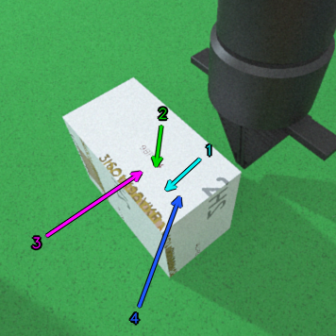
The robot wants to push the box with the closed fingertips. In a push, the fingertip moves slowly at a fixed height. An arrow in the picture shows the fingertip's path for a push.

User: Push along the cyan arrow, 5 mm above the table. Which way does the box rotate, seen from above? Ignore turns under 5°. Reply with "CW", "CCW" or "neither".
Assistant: neither
